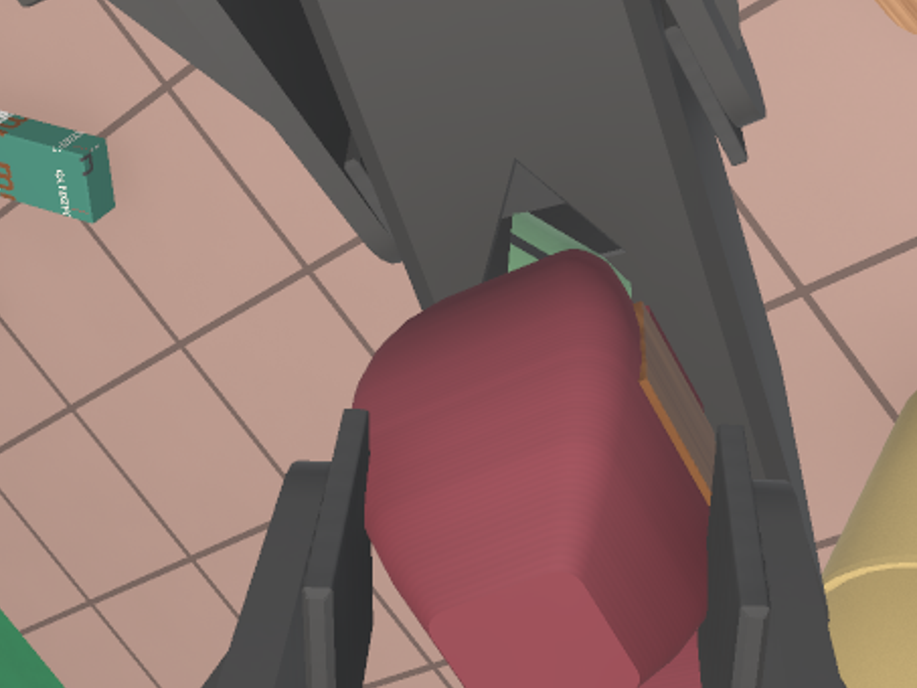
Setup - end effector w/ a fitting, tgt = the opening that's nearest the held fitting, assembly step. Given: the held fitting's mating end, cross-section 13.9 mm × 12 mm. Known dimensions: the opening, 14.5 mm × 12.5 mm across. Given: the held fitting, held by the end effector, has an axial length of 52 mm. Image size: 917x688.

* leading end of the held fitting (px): [550, 252]
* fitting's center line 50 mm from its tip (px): [535, 633]
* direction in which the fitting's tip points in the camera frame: [0.02, -0.41, 0.91]
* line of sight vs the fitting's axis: 32°
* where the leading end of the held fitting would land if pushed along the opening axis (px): [550, 250]
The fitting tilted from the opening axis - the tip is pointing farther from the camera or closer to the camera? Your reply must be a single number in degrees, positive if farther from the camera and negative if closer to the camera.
0
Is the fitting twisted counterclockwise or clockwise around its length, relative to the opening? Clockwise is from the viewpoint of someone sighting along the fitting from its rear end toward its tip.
counterclockwise
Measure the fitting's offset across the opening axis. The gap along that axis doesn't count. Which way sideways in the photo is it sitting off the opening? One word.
right
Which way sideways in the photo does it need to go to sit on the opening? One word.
left
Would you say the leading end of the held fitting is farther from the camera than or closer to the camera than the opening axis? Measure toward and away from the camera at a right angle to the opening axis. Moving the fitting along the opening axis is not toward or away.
farther
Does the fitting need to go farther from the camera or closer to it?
Closer to the camera, by 2.0 mm.
